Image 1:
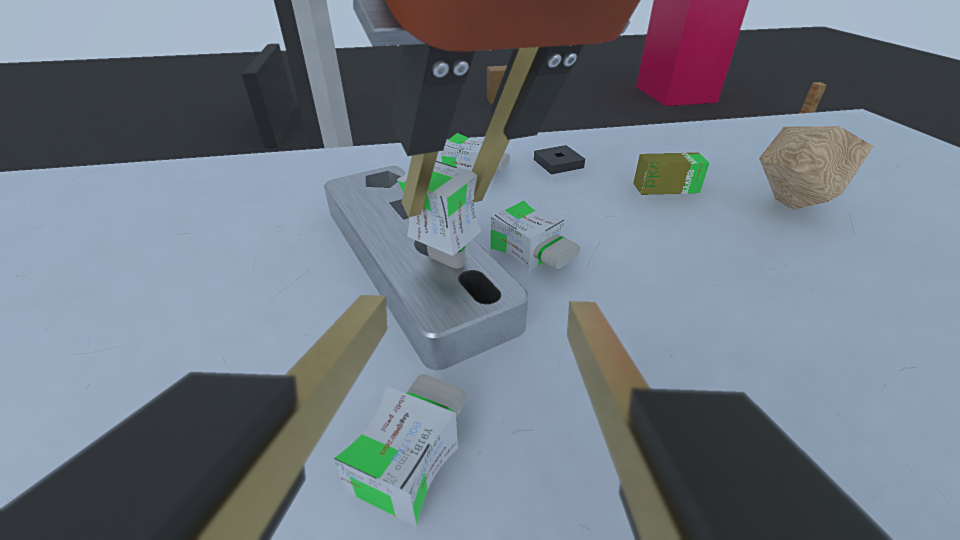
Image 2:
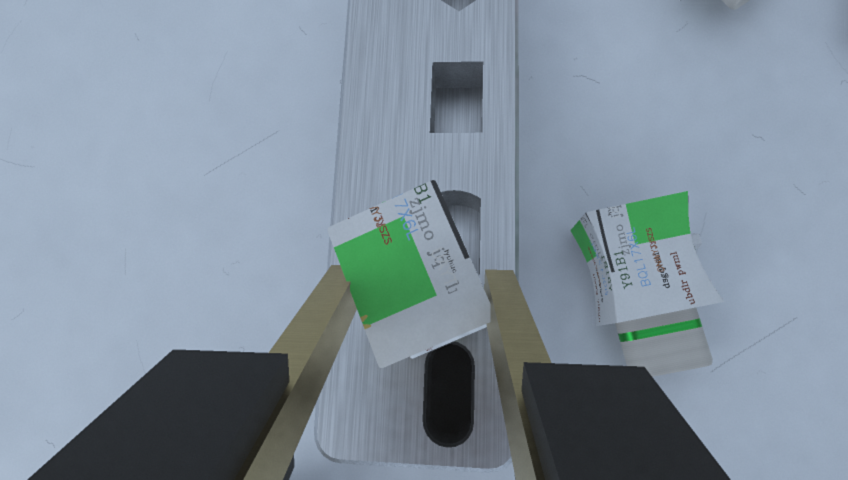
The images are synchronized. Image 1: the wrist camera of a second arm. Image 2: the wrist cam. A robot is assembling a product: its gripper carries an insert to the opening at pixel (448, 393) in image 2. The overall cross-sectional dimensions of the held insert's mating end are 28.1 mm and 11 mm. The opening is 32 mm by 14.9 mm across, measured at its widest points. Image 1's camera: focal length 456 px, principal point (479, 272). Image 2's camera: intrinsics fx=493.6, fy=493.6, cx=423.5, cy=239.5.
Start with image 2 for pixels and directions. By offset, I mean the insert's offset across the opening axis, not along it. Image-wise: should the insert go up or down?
Down
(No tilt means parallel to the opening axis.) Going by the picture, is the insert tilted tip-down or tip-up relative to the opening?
tip-up
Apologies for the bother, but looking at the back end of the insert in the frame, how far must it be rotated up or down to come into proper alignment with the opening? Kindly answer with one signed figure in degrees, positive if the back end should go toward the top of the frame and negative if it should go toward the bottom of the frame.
+2°
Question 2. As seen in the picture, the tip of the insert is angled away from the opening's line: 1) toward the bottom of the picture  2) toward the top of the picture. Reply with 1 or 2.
2
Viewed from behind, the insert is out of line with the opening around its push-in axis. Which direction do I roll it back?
Clockwise
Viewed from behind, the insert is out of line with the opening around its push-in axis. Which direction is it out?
Counterclockwise
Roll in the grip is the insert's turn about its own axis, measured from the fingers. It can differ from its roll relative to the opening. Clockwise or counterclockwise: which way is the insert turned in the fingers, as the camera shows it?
counterclockwise
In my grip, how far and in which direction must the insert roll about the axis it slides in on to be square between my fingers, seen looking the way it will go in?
25° clockwise
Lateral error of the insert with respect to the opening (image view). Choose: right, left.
Left
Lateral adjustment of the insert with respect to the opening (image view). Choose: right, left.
Right
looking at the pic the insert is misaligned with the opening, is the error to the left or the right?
to the left
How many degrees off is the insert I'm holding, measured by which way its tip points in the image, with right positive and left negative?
4°
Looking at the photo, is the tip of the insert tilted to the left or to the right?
To the right.
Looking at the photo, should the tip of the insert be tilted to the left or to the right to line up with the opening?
To the left.
